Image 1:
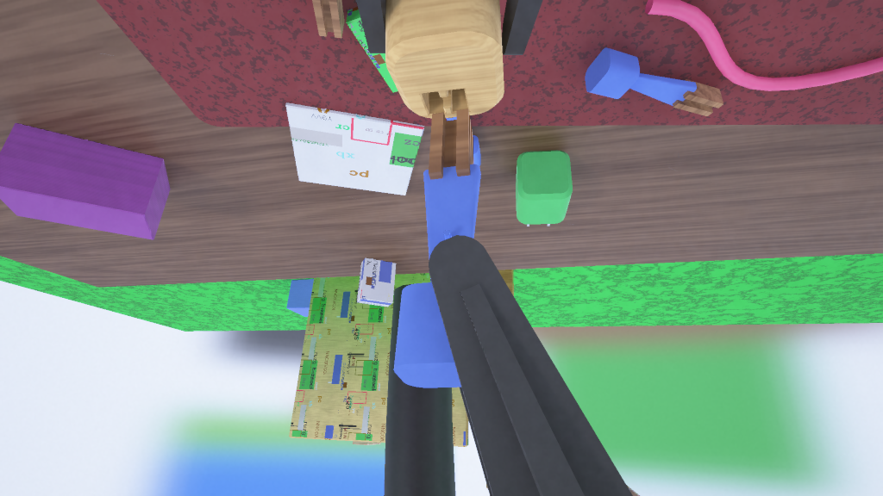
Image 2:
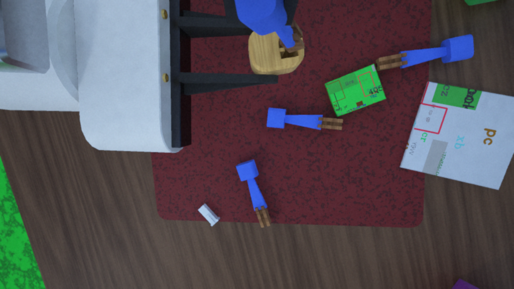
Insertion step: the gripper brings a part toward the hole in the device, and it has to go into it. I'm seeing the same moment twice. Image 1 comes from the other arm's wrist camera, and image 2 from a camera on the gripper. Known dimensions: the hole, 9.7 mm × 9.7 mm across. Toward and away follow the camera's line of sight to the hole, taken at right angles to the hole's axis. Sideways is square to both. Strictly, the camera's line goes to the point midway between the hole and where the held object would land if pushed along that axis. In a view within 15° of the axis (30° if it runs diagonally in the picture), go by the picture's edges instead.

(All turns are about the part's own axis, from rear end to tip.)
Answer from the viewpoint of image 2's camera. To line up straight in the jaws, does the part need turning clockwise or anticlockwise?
Clockwise

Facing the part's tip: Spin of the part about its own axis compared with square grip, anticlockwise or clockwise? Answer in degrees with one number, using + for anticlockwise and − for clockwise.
-13

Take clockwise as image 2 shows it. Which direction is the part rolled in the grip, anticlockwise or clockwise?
Anticlockwise

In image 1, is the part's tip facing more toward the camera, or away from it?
Away

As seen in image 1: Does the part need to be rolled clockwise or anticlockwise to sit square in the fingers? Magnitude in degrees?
Clockwise, 13°
